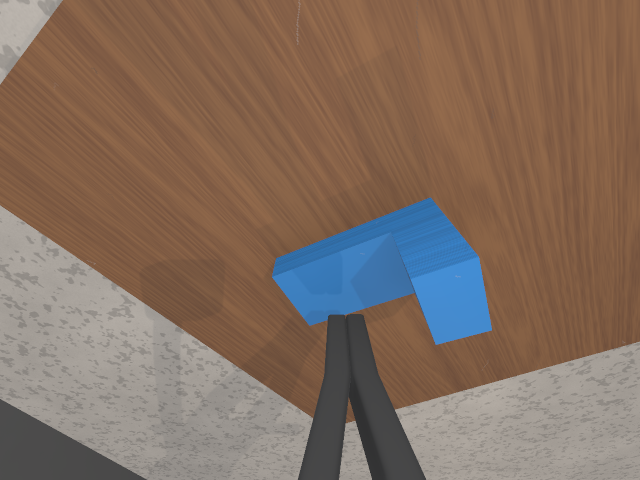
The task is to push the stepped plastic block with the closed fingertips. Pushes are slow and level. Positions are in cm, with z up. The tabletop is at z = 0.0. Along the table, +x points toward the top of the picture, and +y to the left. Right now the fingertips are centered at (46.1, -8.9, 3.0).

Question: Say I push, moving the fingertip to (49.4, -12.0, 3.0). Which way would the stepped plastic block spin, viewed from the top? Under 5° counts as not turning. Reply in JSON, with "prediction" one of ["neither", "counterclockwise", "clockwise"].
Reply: {"prediction": "neither"}

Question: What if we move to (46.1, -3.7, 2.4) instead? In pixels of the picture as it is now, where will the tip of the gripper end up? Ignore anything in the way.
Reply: (236, 318)
